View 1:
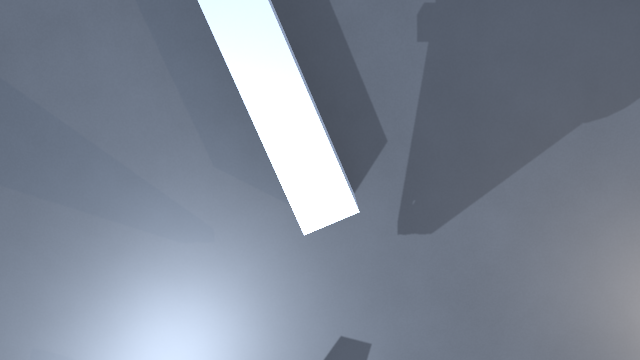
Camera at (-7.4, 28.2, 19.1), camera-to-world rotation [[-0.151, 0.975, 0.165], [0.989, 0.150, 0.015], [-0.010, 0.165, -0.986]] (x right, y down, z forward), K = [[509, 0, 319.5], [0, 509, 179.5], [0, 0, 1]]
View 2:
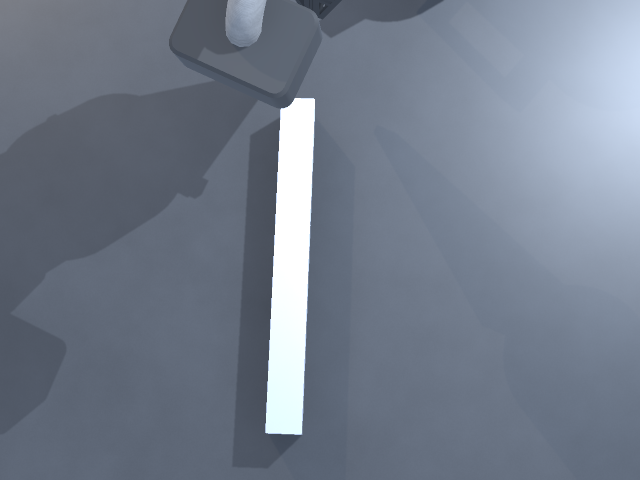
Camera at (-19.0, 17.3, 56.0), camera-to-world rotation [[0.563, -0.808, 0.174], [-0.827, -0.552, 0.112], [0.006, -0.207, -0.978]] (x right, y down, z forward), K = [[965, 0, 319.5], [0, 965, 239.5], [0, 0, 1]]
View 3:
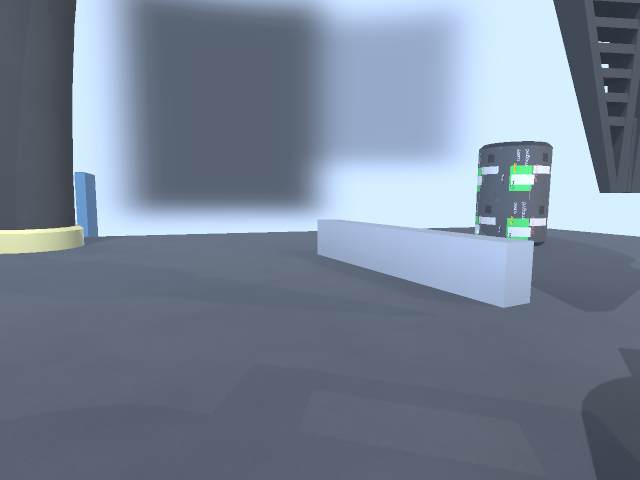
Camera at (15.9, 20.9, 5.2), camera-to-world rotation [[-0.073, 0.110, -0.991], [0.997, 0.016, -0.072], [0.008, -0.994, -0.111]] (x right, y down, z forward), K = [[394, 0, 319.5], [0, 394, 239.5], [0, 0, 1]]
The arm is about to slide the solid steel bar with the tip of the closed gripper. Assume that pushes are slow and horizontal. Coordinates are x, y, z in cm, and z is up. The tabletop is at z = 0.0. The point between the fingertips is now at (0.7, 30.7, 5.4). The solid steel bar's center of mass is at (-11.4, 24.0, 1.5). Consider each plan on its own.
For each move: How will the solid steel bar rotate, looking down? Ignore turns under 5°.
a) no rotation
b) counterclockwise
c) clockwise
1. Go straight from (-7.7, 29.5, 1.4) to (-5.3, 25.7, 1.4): c
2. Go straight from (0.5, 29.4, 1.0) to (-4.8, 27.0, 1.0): a
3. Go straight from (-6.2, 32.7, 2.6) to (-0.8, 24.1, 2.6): c
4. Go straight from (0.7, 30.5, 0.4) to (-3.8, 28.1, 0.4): a
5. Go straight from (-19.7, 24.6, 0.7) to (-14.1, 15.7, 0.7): b
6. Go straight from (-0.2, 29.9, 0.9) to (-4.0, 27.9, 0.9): a
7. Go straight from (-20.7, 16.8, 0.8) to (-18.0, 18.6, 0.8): a
